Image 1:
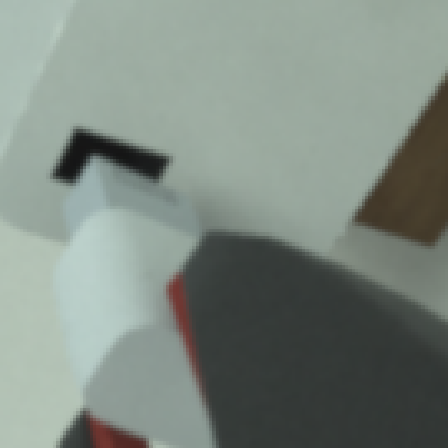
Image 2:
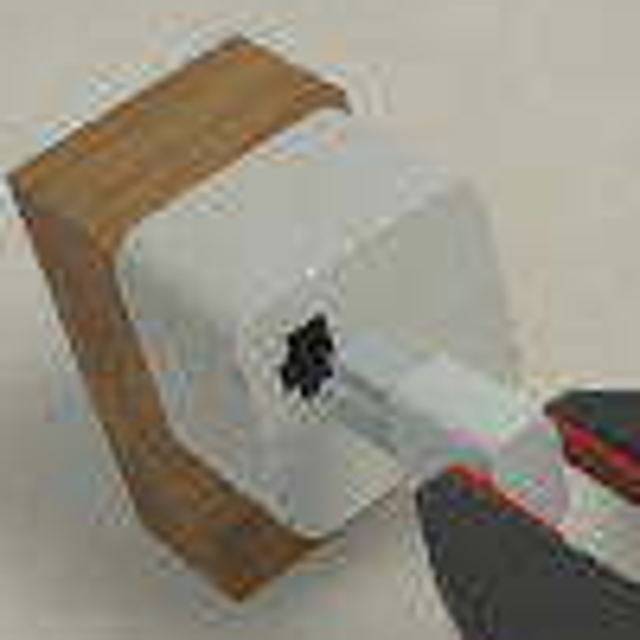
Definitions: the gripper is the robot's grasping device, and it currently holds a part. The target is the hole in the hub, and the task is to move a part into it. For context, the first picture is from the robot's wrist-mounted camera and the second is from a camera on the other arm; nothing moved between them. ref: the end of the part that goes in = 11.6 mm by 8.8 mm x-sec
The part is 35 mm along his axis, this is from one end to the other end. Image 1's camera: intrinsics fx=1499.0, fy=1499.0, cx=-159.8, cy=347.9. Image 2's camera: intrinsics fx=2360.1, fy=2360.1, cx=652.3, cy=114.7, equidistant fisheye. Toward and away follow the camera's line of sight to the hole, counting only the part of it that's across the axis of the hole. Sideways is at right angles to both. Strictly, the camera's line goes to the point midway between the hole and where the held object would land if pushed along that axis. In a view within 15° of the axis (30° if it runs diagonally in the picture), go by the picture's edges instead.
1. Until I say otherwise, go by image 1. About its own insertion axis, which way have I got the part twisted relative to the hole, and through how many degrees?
Clockwise, through 5 degrees.

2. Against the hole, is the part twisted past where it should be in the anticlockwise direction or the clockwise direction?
clockwise

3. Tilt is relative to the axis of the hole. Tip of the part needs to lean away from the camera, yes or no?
No

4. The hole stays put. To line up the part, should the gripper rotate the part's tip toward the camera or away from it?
Rotate the tip 2° toward the camera.

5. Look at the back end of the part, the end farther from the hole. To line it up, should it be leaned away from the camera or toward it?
Away
